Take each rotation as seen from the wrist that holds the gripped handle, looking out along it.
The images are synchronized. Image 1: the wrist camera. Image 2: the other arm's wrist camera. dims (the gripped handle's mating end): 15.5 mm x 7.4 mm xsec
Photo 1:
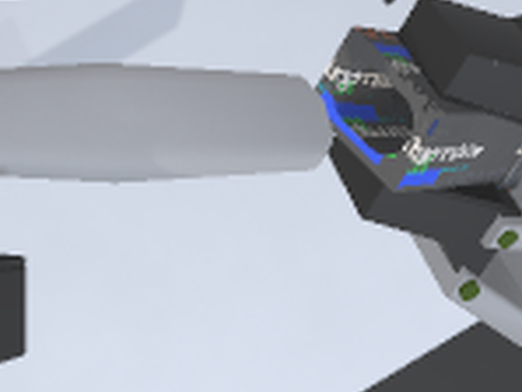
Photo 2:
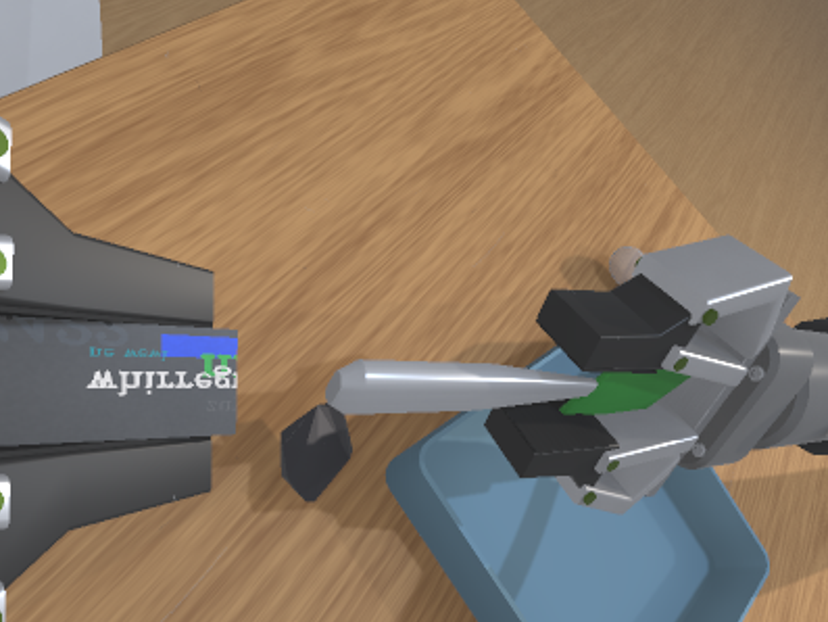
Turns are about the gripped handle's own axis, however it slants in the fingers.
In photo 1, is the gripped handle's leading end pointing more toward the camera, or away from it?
away
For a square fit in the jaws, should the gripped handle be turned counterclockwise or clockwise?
clockwise
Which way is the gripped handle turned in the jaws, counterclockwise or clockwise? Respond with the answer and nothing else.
counterclockwise
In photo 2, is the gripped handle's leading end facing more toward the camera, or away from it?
toward
